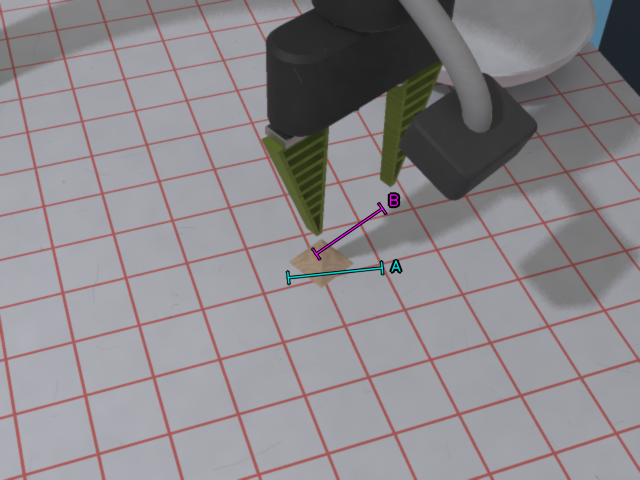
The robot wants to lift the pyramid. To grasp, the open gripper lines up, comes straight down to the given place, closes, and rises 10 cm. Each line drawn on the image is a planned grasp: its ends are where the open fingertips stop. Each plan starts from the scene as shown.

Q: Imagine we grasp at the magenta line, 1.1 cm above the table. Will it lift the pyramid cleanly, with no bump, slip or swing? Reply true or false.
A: false

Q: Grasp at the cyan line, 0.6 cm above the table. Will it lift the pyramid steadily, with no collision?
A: No
